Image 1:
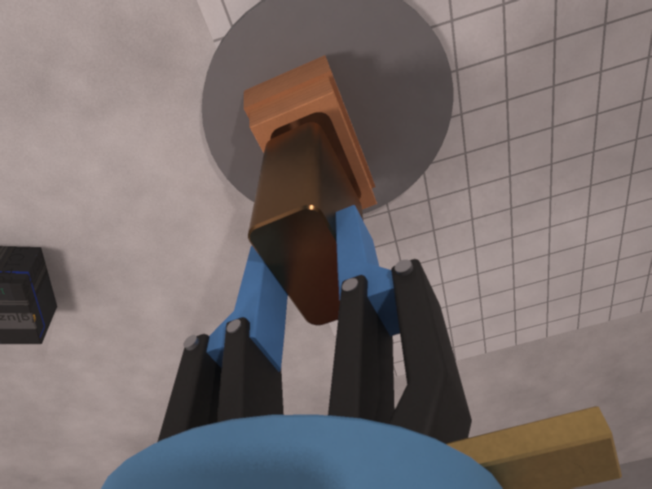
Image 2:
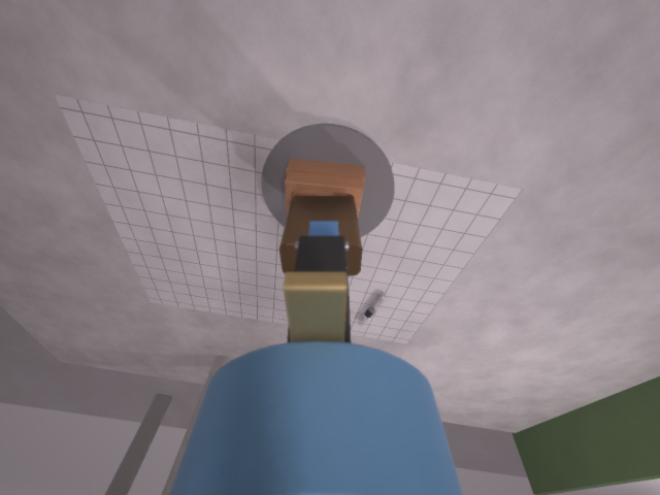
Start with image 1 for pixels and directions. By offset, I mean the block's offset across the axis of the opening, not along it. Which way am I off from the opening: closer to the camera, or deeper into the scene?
Closer to the camera.
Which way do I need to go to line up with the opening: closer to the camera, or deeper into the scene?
Deeper into the scene.
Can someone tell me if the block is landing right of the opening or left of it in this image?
It's landing left of it.
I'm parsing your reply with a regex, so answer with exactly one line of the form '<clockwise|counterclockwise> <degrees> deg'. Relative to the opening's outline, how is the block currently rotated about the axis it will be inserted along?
counterclockwise 4 deg
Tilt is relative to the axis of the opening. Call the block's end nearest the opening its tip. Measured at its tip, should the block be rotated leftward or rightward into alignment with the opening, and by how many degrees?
Leftward, 6°
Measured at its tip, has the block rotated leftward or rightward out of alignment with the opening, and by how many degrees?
Rightward, 6°
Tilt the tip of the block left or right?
Left
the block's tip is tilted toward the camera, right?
no
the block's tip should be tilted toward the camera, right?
yes
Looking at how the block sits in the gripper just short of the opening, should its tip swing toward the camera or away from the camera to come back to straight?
Its tip should swing 3° toward the camera.
